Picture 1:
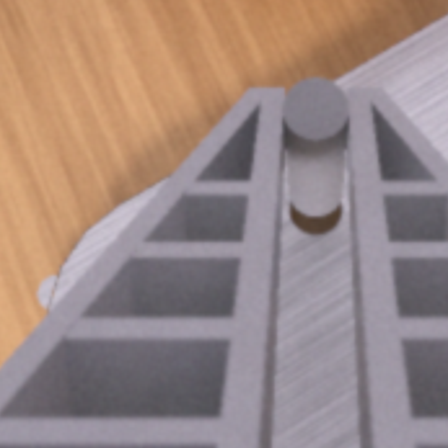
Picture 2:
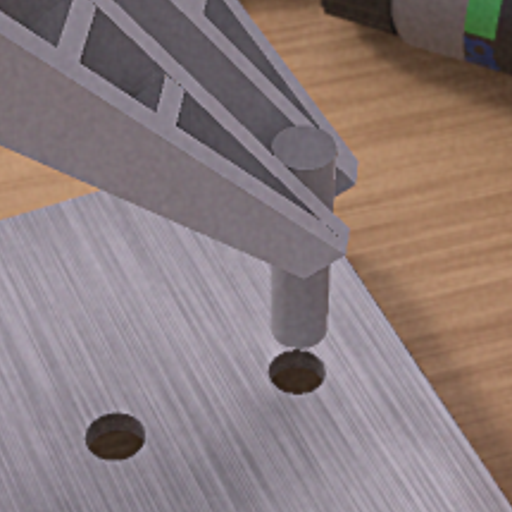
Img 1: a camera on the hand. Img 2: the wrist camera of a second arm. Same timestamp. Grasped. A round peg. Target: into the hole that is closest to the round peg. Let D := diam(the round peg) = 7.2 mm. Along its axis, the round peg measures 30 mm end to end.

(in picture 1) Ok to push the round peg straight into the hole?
Yes. It's lined up and straight, so push it straight in.
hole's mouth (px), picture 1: (315, 208)
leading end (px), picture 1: (315, 190)
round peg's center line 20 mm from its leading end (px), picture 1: (315, 140)
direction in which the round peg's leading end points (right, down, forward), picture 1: [0.00, 0.36, 0.93]
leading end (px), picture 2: (298, 327)
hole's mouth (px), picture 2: (297, 371)
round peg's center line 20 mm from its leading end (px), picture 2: (302, 214)
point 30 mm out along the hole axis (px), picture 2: (302, 207)
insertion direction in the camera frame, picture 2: [-0.08, 0.62, 0.78]
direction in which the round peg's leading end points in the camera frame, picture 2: [-0.08, 0.62, 0.78]
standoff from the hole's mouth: 9.0 mm
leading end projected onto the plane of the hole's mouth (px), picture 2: (297, 372)
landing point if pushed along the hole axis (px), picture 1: (315, 208)
